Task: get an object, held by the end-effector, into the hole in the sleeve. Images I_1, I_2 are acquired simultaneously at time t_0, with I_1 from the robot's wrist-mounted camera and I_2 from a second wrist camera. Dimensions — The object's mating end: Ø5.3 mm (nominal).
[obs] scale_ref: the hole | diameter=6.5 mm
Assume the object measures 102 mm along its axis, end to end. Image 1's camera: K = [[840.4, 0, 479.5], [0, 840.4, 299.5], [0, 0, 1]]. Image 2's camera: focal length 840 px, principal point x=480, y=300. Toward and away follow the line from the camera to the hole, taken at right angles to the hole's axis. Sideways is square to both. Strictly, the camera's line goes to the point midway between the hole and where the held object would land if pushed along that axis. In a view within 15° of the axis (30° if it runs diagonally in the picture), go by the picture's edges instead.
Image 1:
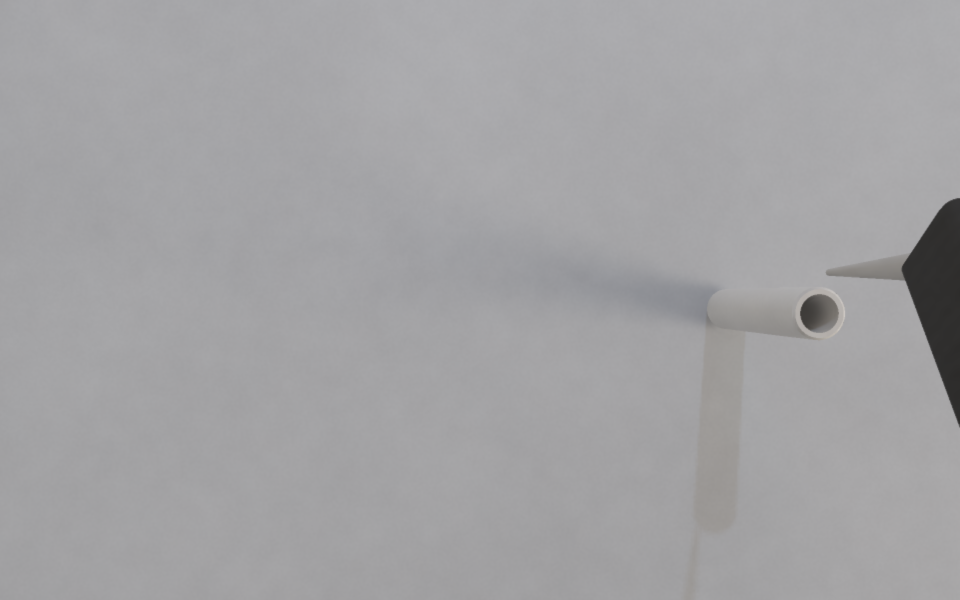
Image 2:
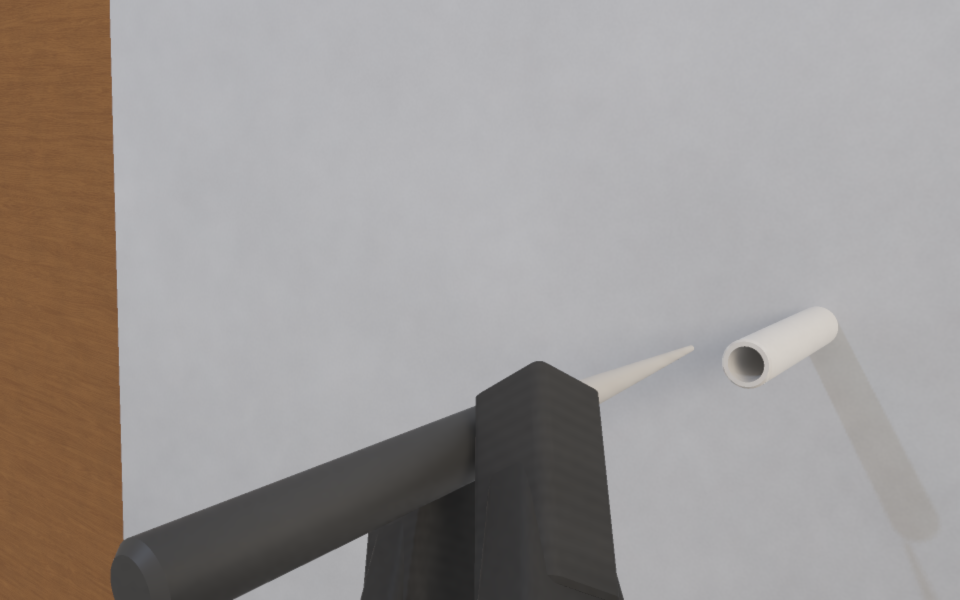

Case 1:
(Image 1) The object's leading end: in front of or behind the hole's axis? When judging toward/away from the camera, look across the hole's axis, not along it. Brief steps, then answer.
Image 1: leading end at x=829, y=272, hole at x=819, y=313
Image 2: leading end at x=691, y=348, hole at x=745, y=364
Let g be the gap along the axis, d the offset away from image 1's camera, and s the offset downward in image 1
s ≈ -6.6 mm
In image 1 it looks 1.1 mm out along the axis: 0.4 g + 0.92 d + 0.05 s = 1.1
In image 2 it looks 6.4 mm out along the axis: 0.36 g - 0.93 d + 0.03 s = 6.4
Solving: g = 10.5 mm, d = -3.0 mm
Answer: in front
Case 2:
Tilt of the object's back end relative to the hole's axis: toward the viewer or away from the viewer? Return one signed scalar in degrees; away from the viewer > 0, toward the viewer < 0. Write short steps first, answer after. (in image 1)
If it were straight, the object would be seen about 24° from end-on
It's seen about 21° from end-on
Its back end leans 24 - 21 = 3° toward the viewer, so its leading end points away from the viewer
Answer: -3
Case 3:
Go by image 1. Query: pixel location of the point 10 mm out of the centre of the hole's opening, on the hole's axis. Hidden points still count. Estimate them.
x=846, y=314
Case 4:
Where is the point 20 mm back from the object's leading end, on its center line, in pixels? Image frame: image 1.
x=888, y=268
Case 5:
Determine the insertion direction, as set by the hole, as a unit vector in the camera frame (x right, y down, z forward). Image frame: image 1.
[-0.02, 0.00, 1.00]
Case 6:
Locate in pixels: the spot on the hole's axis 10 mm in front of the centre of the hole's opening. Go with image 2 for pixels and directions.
x=726, y=374
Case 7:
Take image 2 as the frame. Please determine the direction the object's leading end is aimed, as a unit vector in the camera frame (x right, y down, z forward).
[0.61, -0.14, 0.78]
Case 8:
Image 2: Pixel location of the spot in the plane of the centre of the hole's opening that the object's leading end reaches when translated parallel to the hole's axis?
x=713, y=338
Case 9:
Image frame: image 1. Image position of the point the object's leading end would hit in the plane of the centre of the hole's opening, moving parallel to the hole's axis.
x=801, y=274
